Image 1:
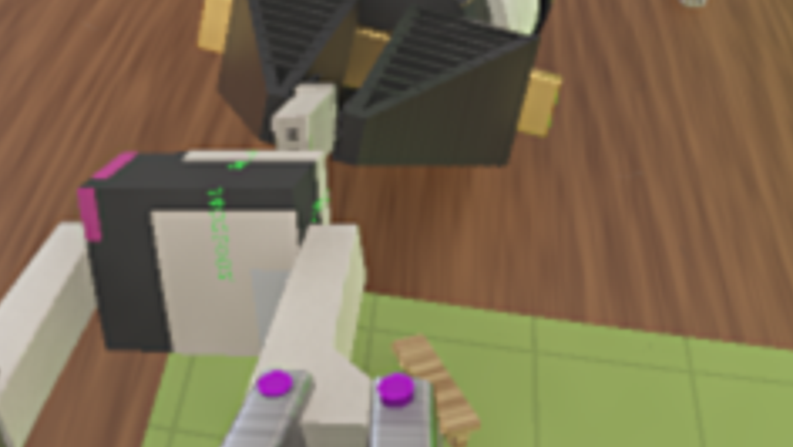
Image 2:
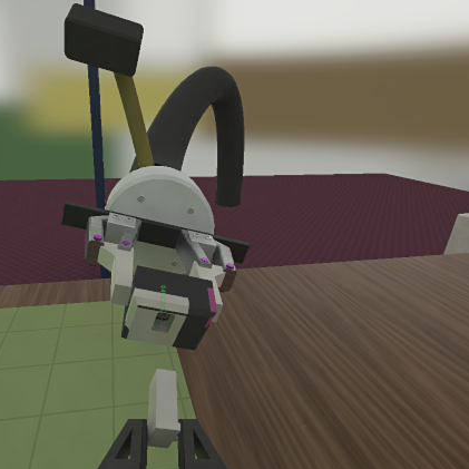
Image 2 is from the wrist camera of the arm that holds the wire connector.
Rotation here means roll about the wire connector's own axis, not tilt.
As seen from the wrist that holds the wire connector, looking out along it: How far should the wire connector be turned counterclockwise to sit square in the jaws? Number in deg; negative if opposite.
15
